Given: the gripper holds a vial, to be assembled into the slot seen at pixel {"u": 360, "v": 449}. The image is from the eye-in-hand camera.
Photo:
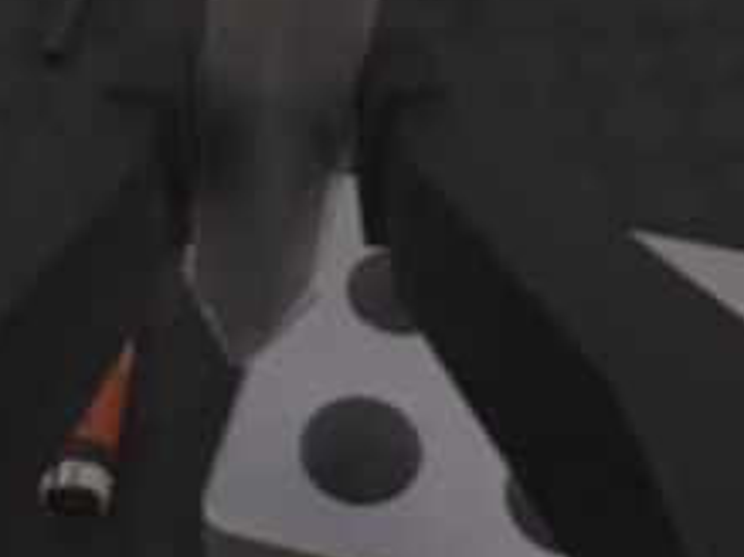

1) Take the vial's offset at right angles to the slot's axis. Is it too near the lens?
No
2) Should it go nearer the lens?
Yes
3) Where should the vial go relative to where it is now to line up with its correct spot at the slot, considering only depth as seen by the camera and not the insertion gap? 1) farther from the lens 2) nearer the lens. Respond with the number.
2
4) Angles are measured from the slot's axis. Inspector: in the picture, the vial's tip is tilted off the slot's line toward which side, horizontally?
Left
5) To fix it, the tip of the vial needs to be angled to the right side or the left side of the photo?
It needs to be angled to the right side.
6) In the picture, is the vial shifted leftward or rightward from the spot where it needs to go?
It's shifted leftward.
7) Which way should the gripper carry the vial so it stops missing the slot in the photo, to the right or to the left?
It should carry it to the right.
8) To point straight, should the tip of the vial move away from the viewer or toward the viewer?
away
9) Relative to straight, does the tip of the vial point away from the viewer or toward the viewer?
toward
